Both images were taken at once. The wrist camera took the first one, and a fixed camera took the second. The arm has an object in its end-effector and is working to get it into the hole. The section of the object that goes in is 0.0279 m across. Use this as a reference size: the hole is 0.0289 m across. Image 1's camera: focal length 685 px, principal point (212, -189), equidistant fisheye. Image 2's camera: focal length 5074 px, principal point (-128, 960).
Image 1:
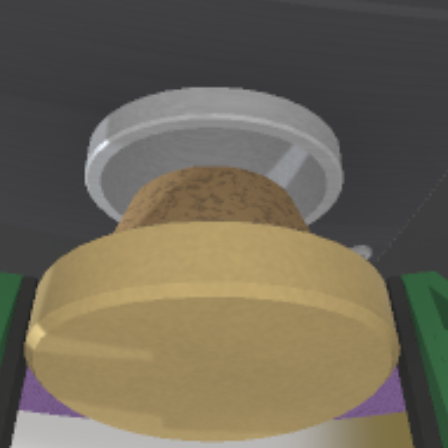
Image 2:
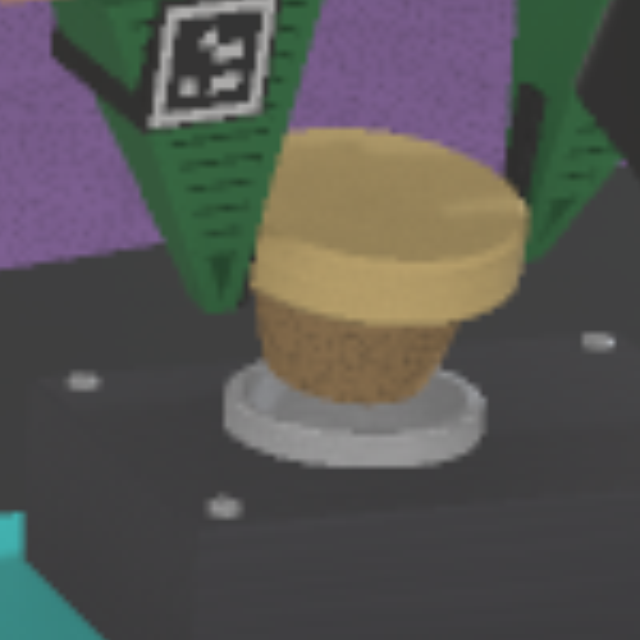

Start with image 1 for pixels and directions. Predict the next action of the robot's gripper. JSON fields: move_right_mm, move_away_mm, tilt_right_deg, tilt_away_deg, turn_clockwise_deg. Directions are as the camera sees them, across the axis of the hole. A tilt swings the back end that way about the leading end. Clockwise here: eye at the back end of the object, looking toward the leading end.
{"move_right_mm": 0.1, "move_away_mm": -2.4, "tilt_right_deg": -1, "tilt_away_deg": 10, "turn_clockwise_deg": 0}
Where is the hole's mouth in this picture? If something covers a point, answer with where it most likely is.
(213, 192)
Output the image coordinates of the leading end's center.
(212, 220)
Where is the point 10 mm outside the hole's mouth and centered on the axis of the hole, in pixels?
(212, 259)
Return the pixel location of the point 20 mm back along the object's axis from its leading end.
(212, 352)
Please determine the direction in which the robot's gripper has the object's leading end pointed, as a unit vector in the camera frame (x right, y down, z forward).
[0.00, -0.28, 0.96]
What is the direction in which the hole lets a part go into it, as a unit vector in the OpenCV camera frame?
[0.02, -0.45, 0.89]
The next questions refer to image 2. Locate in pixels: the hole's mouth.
(354, 392)
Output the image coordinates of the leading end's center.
(346, 364)
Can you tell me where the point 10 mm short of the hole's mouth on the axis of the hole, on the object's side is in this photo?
(360, 317)
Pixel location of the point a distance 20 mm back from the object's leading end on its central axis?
(370, 223)
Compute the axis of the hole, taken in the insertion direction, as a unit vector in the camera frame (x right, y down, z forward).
[-0.03, 0.91, 0.42]
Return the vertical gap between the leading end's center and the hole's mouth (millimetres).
3.0 mm
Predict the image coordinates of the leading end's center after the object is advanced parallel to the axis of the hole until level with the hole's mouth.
(345, 387)
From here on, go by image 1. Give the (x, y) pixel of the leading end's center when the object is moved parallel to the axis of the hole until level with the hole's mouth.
(212, 201)
